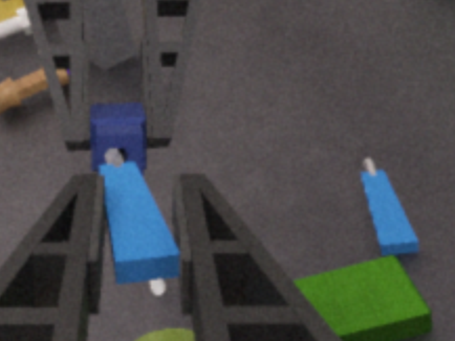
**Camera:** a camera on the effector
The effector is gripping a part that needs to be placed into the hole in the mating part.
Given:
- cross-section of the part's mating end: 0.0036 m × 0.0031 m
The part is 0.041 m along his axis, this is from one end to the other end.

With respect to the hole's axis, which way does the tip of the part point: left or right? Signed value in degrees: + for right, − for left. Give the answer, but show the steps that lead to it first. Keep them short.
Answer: Tip at x=112, y=154
30 mm back along its center line: x=136, y=230
If it were straight, that would be at x=116, y=203
The difference has a component of 17.4 px right
At about 5.64 px/mm, that's 17.4 / 5.64 = 3.1 mm
Its tail end leans asin(3.1 / 30) = 6° that way, so its tip points left
Final answer: -6

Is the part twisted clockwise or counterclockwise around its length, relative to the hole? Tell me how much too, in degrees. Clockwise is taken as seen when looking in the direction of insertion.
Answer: Unclear from this view: somewhere between 6° clockwise and 26° counterclockwise. A closer look or another angle would help.

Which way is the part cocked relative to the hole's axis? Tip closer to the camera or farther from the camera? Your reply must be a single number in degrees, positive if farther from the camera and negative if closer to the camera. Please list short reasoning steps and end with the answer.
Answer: If it were straight, the part would be seen about 17° from end-on
It's seen about 28° from end-on
Its tail end leans 28 - 17 = 11° farther from the camera, so its tip points closer to the camera
Final answer: -11

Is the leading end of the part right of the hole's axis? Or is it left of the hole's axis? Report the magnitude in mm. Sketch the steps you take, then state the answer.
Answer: Tip at x=112, y=154, hole at x=120, y=155
Gap along the axis ≈ 0.9 mm
Pushed straight in, it lands at x=112, y=153
Its miss has a component of 7.1 px left
Scale that way ≈ 4.43 px/mm
Offset = 7.1 / 4.43 = 1.6 mm
Final answer: left, 1.6 mm

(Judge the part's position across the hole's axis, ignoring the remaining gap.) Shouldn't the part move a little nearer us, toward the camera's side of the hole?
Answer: No

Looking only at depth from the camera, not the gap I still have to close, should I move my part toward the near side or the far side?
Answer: Toward the far side.

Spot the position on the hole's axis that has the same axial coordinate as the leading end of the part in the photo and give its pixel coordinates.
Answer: x=120, y=157

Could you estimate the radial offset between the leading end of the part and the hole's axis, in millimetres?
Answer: 1.8 mm
